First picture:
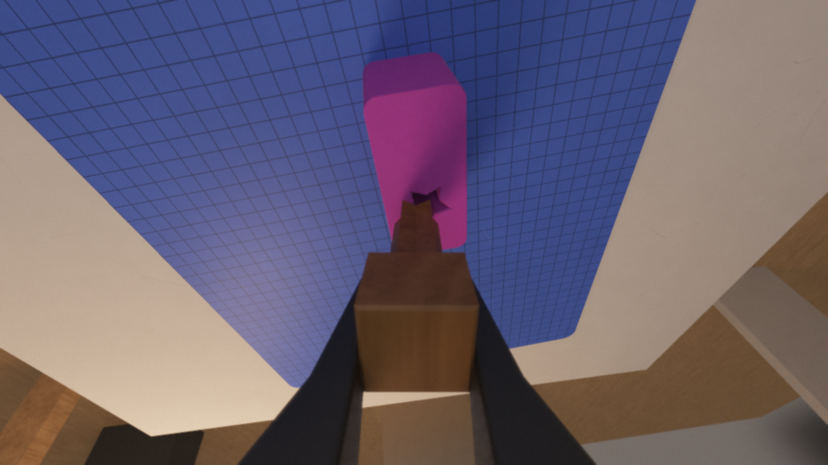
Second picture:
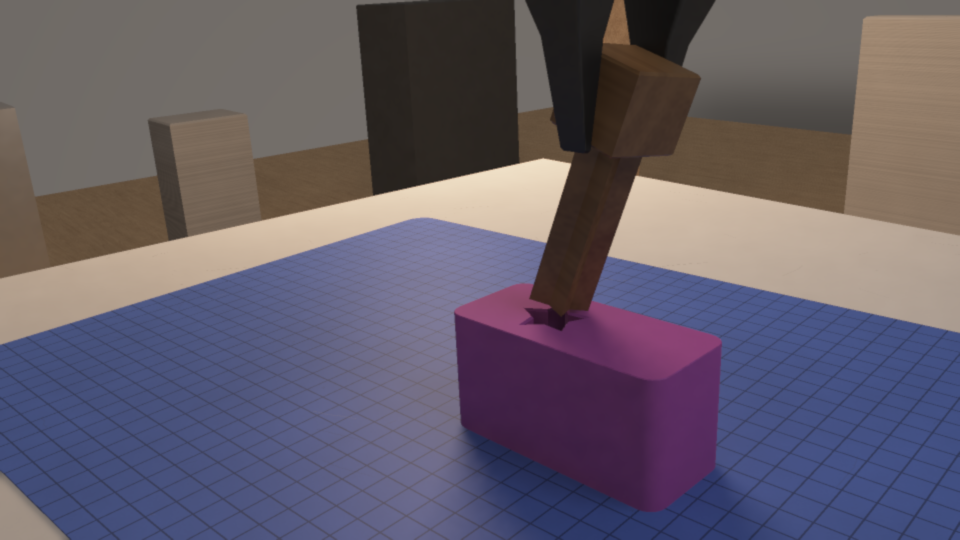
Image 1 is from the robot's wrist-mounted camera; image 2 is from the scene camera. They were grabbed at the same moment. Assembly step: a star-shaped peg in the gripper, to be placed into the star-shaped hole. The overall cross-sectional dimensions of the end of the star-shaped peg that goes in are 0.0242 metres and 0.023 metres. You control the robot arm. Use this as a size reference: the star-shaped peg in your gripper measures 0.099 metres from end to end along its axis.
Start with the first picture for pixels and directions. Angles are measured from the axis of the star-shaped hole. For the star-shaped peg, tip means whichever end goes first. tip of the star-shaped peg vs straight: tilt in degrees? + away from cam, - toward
+18.1°

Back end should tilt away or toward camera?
away

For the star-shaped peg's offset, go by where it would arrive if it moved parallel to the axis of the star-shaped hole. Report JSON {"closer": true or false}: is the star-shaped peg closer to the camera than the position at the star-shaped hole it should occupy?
{"closer": false}

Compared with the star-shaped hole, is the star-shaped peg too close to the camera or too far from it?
Too far

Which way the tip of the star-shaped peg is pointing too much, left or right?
It points too much to the right.

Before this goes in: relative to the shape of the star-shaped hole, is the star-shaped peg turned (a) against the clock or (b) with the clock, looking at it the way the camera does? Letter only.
b

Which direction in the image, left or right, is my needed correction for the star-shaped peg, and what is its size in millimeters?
Right, 7.2 mm
